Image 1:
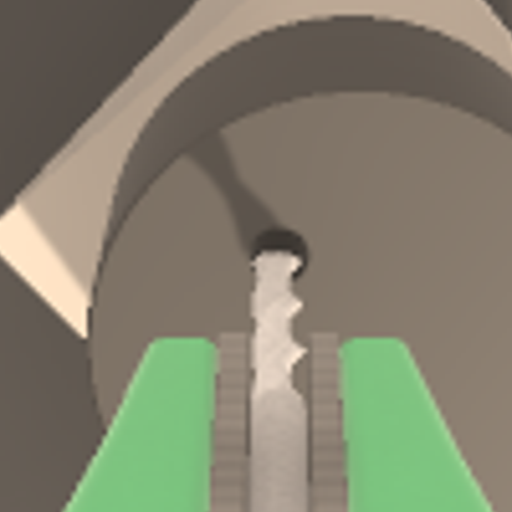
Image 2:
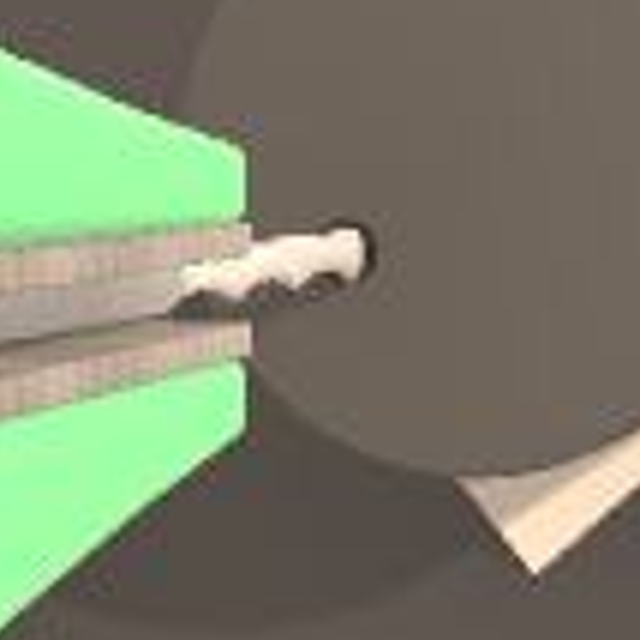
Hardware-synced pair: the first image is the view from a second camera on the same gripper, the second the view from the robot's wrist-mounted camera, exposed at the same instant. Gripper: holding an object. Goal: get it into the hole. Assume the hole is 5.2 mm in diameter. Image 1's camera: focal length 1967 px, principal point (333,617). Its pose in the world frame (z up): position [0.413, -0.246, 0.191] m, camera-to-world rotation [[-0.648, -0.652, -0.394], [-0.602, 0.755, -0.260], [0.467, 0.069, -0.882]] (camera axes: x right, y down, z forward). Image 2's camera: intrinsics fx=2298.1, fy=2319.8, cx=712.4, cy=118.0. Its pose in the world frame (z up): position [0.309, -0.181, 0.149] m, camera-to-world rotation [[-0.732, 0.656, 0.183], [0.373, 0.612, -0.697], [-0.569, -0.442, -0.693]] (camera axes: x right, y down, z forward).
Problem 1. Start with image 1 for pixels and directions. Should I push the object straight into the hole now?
Yes. It's lined up and straight, so slide it straight in.
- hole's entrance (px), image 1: (279,256)
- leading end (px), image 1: (277,262)
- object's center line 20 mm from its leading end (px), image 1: (278,349)
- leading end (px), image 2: (351,254)
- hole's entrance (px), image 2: (346,252)
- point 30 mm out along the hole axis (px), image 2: (164,278)
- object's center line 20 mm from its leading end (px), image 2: (237,270)
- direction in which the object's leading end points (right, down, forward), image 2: [0.24, 0.00, 0.97]
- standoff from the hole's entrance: 0.2 mm
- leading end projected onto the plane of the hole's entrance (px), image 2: (352,254)
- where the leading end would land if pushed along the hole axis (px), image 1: (277,261)
